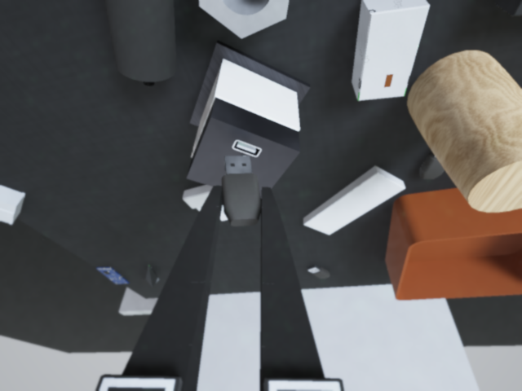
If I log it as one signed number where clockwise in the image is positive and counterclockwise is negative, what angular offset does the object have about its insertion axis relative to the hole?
-18°
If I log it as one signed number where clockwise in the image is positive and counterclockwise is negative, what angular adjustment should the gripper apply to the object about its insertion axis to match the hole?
18°
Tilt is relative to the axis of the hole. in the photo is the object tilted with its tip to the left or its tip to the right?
left
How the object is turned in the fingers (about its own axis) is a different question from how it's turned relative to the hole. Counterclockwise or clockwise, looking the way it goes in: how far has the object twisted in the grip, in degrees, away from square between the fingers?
clockwise, 6 degrees
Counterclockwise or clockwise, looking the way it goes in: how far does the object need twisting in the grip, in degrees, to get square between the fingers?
counterclockwise, 6 degrees
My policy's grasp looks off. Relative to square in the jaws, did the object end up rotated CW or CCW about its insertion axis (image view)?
CW
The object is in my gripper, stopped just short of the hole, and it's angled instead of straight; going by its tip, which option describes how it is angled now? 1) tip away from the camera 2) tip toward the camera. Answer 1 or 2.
2
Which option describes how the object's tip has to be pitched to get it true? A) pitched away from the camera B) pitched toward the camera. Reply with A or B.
A
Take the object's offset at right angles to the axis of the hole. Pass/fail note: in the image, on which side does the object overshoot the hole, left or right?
Left
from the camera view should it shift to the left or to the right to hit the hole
to the right
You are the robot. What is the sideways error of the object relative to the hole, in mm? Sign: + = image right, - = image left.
-4 mm
